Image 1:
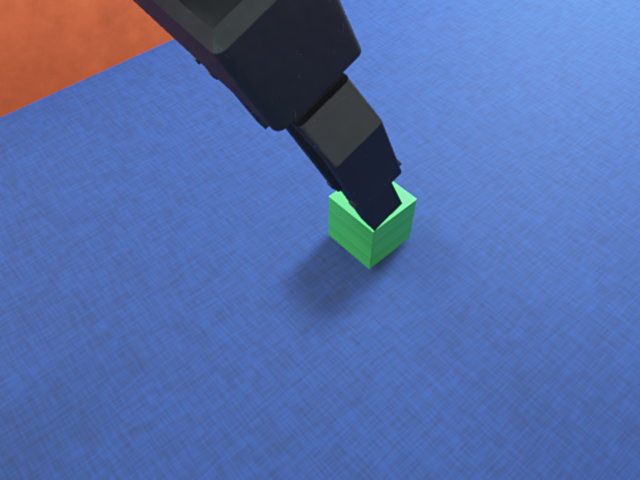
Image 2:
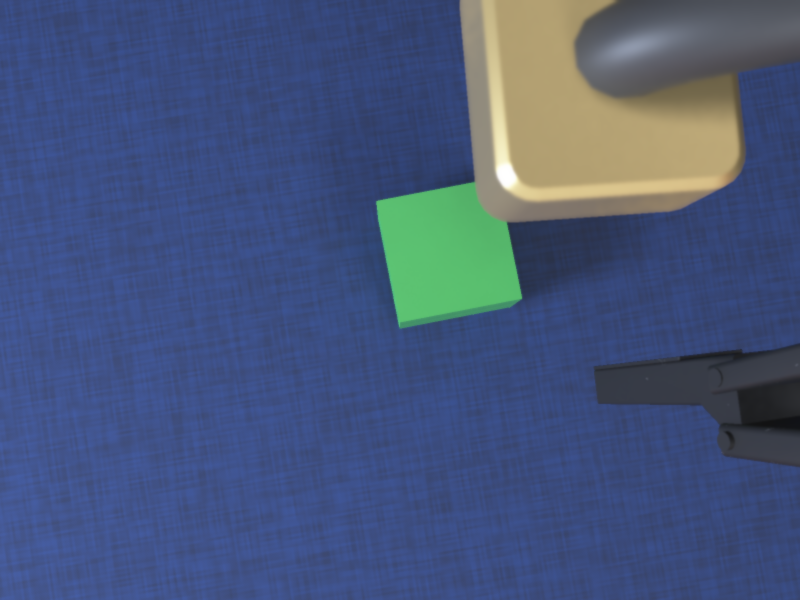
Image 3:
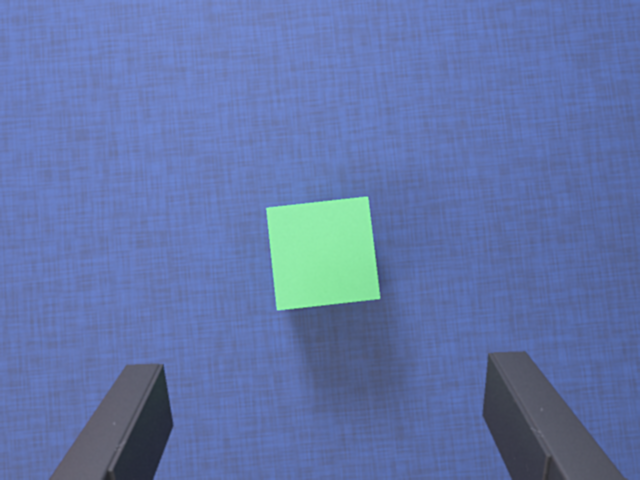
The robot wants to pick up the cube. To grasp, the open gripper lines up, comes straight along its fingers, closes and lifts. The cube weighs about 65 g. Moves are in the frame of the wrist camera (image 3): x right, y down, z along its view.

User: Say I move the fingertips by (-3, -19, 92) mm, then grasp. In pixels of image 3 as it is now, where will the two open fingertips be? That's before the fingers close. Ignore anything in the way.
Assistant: (221, 292) and (413, 285)

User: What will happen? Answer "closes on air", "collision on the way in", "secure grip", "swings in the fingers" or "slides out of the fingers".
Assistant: secure grip
